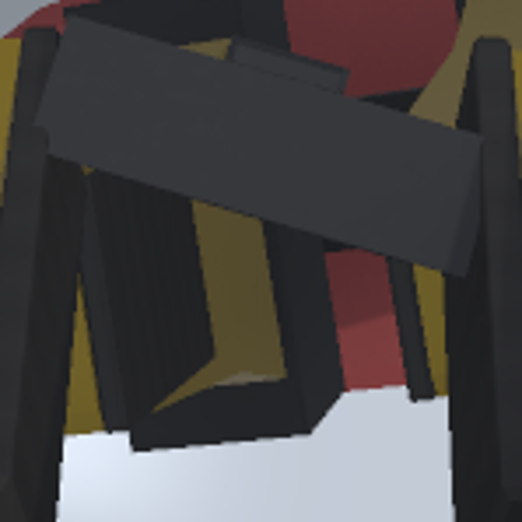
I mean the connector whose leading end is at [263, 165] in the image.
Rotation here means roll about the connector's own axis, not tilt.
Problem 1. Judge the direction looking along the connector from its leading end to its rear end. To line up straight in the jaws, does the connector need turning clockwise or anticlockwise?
Clockwise
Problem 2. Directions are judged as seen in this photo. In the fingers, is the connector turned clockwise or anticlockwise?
Clockwise
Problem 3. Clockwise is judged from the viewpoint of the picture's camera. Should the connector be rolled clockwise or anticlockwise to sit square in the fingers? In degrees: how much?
15° anticlockwise
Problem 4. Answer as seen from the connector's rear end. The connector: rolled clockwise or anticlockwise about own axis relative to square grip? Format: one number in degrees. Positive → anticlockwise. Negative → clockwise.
-15
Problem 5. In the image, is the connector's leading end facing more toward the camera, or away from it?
Away
